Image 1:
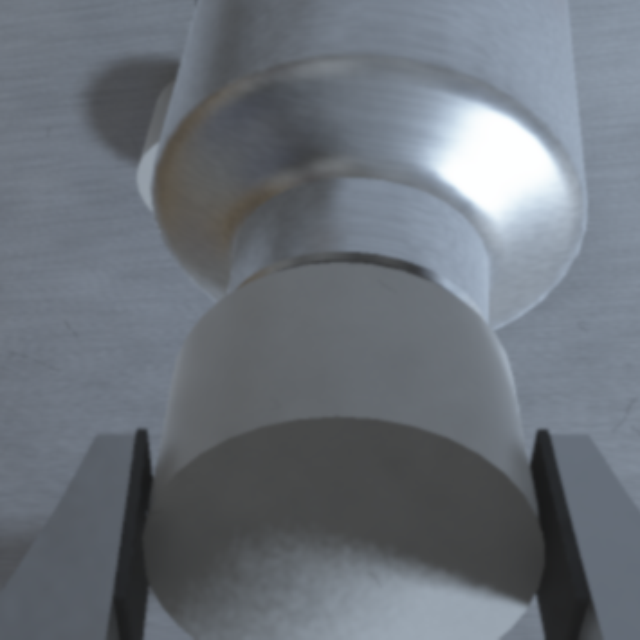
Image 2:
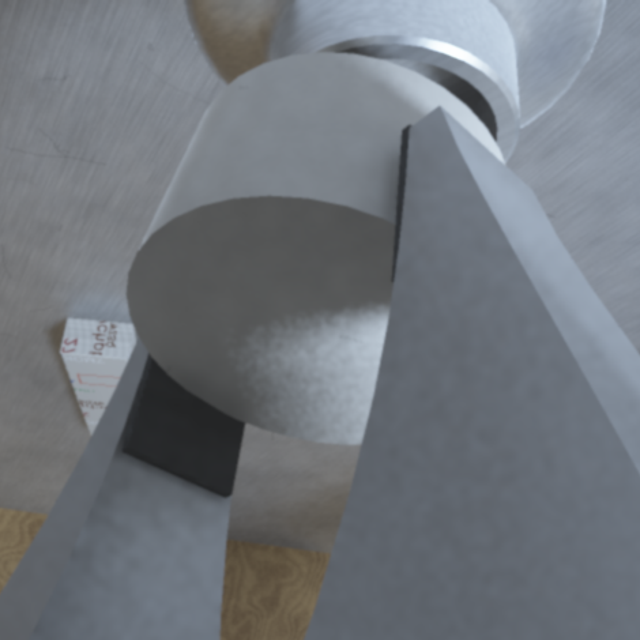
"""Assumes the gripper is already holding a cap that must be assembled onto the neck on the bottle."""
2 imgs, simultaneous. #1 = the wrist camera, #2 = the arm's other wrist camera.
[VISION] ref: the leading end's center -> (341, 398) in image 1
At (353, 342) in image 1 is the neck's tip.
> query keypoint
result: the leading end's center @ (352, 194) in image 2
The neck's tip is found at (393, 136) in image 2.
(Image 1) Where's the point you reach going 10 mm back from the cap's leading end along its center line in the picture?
(341, 475)

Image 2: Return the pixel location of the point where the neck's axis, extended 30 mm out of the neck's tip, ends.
(389, 382)

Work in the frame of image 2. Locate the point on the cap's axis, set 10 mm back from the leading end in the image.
(334, 262)

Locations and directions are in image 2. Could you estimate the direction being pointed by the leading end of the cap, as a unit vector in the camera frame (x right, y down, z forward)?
[0.11, -0.75, 0.65]

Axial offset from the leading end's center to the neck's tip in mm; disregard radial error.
10 mm

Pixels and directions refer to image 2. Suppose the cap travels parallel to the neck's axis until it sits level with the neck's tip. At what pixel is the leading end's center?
(355, 115)

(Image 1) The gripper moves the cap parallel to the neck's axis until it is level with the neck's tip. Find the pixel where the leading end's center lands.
(349, 312)

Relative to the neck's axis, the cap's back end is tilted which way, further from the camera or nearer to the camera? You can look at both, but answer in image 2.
nearer

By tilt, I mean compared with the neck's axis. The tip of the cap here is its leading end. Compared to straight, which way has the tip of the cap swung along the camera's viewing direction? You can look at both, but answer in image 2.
Away from the camera

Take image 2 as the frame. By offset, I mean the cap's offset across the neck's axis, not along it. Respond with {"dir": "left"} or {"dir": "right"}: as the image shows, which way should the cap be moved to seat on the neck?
{"dir": "right"}

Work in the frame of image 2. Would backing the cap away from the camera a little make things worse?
No

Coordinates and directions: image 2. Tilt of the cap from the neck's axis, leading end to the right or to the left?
right

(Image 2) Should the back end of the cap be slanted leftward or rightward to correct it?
It should be slanted rightward.
